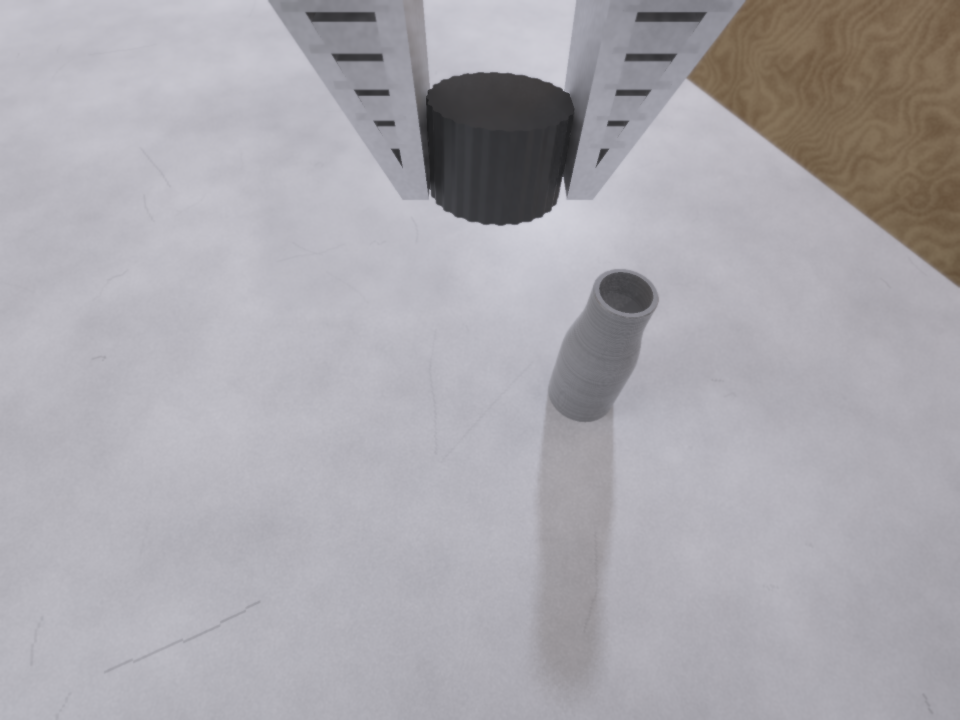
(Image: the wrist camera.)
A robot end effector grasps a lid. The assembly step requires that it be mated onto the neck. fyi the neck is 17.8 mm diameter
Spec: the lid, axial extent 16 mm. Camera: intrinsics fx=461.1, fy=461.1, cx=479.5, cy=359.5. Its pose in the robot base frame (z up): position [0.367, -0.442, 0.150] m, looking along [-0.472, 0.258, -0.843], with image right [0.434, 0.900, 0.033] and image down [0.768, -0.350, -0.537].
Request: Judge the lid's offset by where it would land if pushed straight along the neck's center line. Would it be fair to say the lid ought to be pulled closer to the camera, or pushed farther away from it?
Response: pushed
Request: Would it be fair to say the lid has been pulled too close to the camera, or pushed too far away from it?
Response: pulled
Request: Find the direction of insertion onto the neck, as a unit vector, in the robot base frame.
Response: [0.00, 0.00, -1.00]
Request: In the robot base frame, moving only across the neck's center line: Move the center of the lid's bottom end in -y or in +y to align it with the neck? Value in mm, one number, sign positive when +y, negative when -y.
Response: 38.3
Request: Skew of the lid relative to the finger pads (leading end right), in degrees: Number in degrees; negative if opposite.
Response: -3
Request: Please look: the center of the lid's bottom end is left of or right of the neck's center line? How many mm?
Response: 33.7 mm left
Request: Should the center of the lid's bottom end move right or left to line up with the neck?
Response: right
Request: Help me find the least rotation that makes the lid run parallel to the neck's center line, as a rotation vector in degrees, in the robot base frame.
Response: [4, 7, 0]
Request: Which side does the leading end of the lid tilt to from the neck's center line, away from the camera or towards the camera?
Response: towards
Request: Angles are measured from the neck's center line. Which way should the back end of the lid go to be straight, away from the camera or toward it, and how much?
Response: Toward the camera, 8 degrees.
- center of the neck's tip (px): (626, 292)
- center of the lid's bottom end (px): (494, 189)
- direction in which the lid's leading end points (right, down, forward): [-0.05, 0.65, 0.76]
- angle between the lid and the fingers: 9 deg
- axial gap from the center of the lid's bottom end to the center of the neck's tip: 38.5 mm
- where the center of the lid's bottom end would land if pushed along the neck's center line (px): (485, 316)
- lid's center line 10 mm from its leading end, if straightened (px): (497, 138)
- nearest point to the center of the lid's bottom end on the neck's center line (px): (684, 164)
